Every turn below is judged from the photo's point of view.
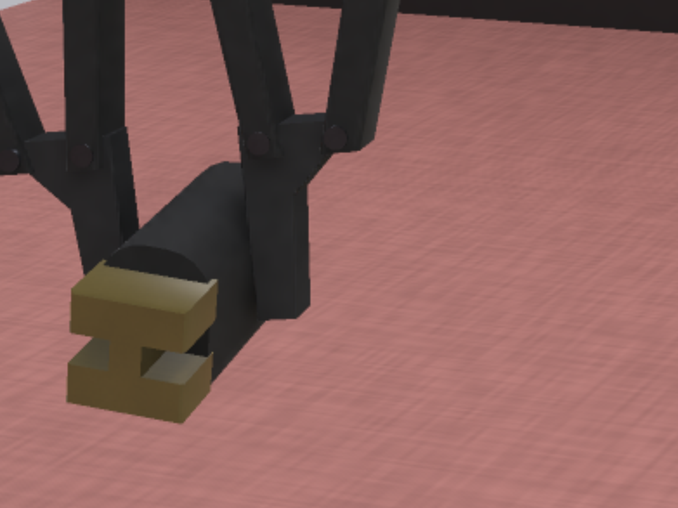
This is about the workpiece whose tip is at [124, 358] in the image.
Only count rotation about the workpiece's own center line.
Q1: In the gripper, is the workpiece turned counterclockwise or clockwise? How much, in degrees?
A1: 12 degrees clockwise

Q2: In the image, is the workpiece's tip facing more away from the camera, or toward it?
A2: toward
